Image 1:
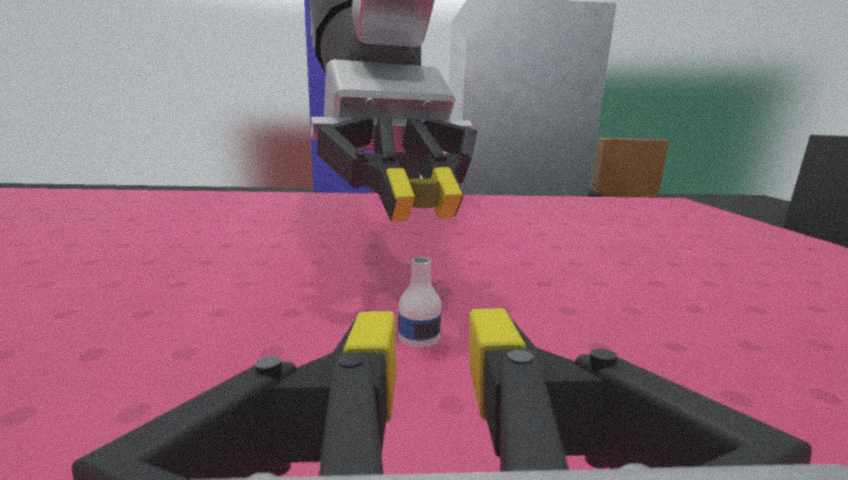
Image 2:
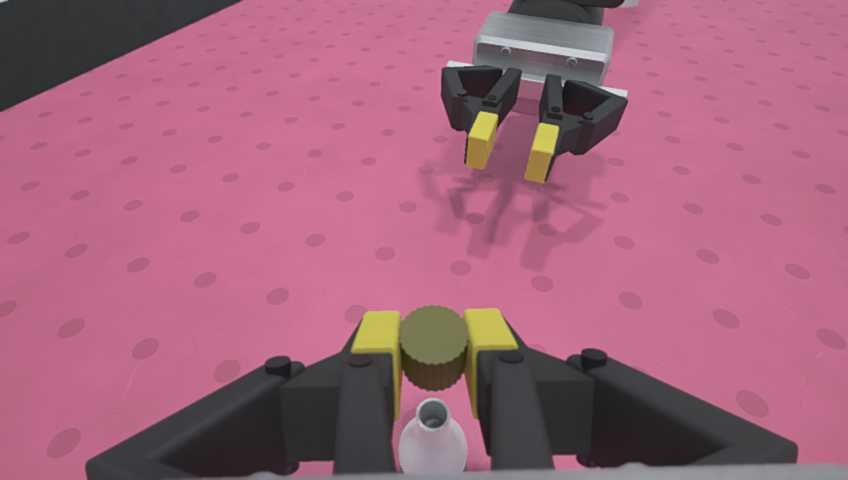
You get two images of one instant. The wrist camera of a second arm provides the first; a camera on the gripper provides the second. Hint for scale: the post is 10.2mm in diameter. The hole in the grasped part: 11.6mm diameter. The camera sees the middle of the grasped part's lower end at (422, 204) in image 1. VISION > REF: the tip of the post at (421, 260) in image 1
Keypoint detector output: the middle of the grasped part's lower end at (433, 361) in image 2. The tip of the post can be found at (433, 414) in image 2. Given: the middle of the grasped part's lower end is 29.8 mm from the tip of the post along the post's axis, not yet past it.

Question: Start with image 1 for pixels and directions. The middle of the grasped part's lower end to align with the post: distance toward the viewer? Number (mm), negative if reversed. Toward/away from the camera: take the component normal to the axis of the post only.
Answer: 0.0

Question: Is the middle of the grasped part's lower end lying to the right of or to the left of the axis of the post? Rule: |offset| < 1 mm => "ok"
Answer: ok
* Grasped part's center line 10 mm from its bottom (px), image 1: (423, 185)
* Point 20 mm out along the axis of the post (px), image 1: (422, 223)
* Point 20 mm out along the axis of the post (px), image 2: (433, 380)
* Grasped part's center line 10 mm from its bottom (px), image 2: (433, 338)
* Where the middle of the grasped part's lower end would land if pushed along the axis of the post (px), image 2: (433, 414)
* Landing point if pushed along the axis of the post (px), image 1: (421, 260)
